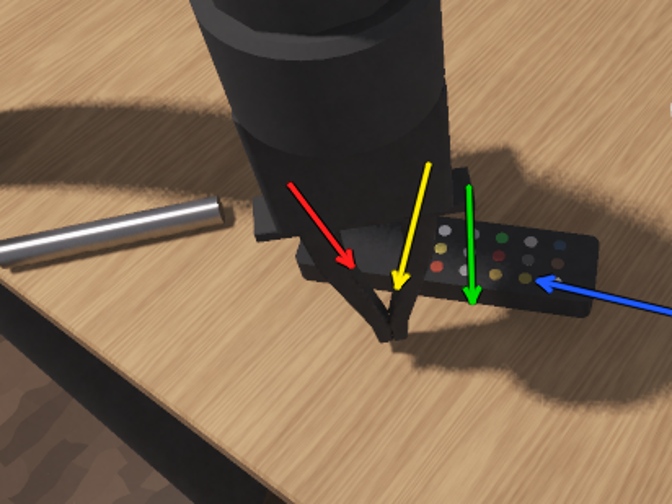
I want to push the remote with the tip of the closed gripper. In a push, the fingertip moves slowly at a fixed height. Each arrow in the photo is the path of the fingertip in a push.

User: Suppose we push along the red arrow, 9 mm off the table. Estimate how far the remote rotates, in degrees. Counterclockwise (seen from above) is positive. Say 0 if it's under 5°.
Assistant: 17

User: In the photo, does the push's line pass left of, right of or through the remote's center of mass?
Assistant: Left of it

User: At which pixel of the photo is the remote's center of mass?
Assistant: (448, 258)

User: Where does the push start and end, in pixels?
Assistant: From (290, 184) to (351, 265)
